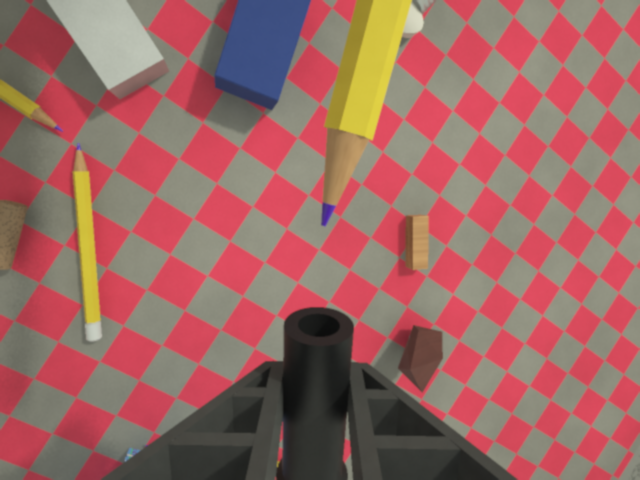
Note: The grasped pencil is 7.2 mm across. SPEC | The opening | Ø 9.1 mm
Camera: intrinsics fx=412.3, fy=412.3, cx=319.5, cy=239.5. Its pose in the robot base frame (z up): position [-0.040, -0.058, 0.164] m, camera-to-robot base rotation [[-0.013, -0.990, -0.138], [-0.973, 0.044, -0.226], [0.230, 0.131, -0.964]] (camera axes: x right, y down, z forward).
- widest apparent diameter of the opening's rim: 42 px
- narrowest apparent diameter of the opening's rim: 23 px
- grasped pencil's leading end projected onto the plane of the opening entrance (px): (316, 382)
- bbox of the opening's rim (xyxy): [297, 313, 340, 337]
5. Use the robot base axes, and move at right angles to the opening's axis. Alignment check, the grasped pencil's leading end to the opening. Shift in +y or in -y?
-y
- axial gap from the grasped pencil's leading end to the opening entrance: 28.7 mm
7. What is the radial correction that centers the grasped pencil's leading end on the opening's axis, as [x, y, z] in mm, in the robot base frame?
[4.1, -4.5, -17.0]
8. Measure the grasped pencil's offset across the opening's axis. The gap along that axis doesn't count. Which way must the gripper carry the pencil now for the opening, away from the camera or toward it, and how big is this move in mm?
Away from the camera, 18.1 mm.
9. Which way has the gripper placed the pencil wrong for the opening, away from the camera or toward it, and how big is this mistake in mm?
Toward the camera, 18.1 mm.
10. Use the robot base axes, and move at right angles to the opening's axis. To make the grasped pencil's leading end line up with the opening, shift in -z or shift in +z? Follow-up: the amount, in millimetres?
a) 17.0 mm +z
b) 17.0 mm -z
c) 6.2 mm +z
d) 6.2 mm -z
b
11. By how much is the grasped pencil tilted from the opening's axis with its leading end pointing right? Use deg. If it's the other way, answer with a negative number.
-12
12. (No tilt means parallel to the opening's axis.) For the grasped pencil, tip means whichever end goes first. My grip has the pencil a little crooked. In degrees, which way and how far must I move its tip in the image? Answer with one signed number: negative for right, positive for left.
-12°
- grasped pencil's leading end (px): (323, 225)
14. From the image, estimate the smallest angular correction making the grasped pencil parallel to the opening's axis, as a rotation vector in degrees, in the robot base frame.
[-3, -6, 14]
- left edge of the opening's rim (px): (297, 323)
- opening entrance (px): (318, 324)
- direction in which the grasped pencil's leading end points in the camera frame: [-0.26, 0.95, 0.19]
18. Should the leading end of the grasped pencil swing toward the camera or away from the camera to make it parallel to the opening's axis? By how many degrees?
10° away
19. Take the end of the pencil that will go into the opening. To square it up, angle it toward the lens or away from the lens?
Away from the lens
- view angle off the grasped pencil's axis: 81°
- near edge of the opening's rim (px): (318, 337)
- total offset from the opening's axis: 18.1 mm
